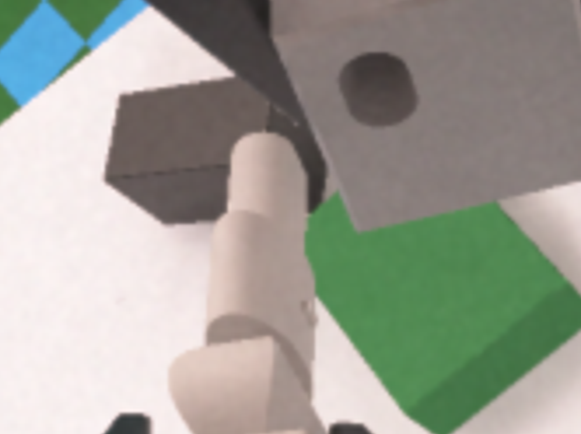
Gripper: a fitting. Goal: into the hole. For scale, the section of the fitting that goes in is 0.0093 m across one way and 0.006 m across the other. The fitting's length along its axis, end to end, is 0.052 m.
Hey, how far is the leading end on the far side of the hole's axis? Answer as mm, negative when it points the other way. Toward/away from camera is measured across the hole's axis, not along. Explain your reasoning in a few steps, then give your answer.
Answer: Leading end at [269, 163], hole at [378, 90]
Gap along the axis ≈ 5.4 mm
Pushed straight in, it lands at [268, 123]
Its miss has a component of 23.3 px to the far side
Scale that way ≈ 7.52 px/mm
Offset = 23.3 / 7.52 = 3.1 mm
So: +3.1
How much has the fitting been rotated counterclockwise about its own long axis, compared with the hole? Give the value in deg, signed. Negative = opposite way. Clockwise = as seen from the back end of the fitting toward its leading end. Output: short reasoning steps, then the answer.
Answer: Across its leading end, its midline runs from [241, 169] to [298, 157]
Matched to the hole, that would run from [241, 169] to [298, 158]
So it's rolled about 1° counterclockwise
So: +1
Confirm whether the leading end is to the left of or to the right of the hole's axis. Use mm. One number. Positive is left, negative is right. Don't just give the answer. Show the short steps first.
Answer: Leading end at [269, 163], hole at [378, 90]
Gap along the axis ≈ 5.4 mm
Pushed straight in, it lands at [268, 123]
Its miss has a component of 112.1 px left
Scale that way ≈ 10.58 px/mm
Offset = 112.1 / 10.58 = 10.6 mm
So: +10.6
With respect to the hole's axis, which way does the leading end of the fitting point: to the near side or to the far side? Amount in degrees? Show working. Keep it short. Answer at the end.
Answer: If it were straight, the fitting would be seen about 46° from end-on
It's seen about 48° from end-on
Its back end leans 48 - 46 = 2° to the far side, so its leading end points to the near side
So: Near side, 2 degrees
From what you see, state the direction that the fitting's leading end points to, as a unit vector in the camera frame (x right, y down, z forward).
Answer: [0.12, -0.79, 0.60]
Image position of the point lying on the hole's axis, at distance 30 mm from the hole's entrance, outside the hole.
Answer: [405, 346]
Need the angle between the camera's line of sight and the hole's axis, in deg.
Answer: 44 degrees
